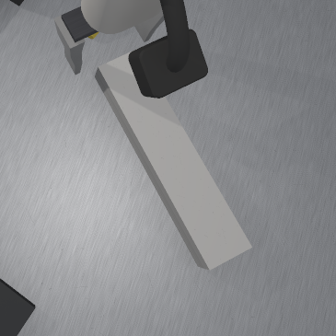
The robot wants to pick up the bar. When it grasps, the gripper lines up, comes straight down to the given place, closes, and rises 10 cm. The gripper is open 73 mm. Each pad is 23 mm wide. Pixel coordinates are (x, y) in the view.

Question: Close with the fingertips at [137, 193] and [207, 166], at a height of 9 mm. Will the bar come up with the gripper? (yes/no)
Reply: yes
